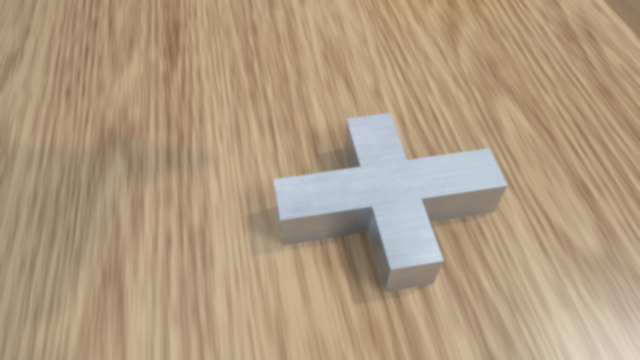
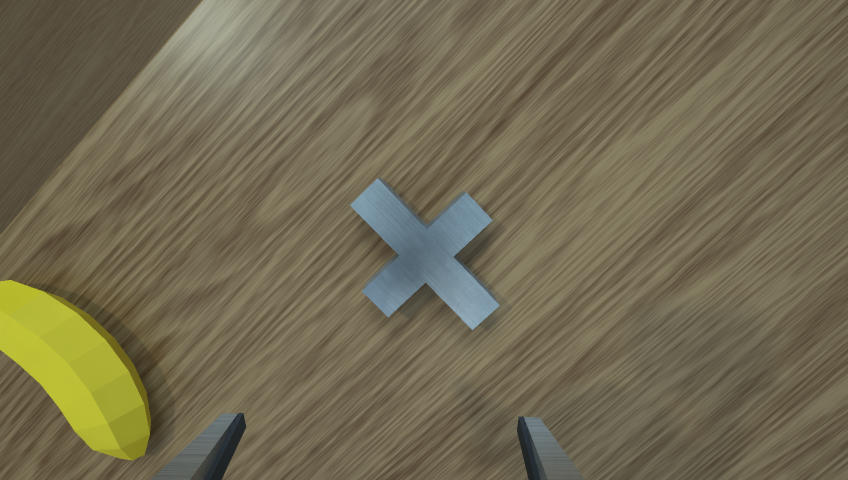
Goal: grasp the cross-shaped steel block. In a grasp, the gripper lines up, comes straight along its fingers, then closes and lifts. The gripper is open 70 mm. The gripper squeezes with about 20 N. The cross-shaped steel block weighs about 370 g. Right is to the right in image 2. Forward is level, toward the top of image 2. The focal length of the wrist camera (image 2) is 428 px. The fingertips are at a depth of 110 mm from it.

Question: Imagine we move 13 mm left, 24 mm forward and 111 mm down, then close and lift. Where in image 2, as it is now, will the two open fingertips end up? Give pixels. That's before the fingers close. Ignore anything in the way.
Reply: (306, 249) and (445, 251)

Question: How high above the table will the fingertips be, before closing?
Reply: 11 mm

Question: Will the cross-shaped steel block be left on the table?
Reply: Yes.

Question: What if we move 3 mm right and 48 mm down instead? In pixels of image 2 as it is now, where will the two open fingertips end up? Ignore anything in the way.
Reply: (308, 345) and (498, 347)

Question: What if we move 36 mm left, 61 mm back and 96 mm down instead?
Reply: (260, 422) and (400, 424)
